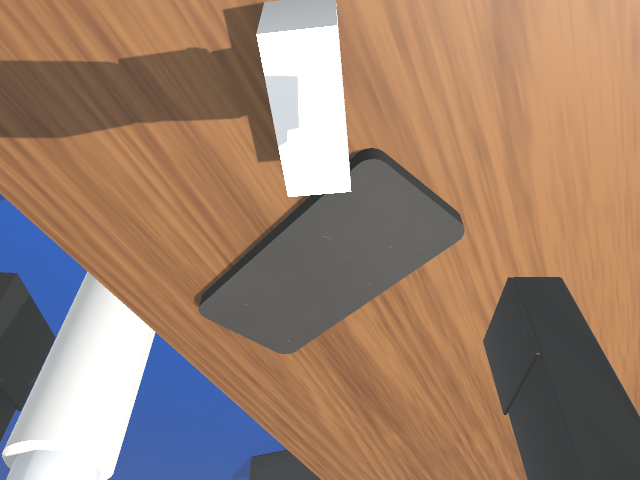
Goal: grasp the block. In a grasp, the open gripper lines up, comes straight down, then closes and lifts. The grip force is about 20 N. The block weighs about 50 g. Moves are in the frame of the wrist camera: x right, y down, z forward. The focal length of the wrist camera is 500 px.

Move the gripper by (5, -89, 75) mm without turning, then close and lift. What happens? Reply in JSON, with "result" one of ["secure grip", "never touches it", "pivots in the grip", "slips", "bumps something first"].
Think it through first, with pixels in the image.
Open fingertips: (174, 18) and (432, 21)
Their height above the table: 19 mm
Way in: clear.
The fingers overlap it by 12 mm from their tips.
Width at the pads: 27 mm
Once gripped, the pads press on it head-on.
Weight: about 50 g
Center of mass: (310, 102), 30 mm horizontally from the middle of where it's gripped
The pads can hold that.
Answer: {"result": "secure grip"}

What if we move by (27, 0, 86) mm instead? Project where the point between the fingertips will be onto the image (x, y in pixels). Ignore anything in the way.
(365, 276)

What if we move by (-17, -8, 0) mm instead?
(181, 269)

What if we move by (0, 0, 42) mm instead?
(282, 288)
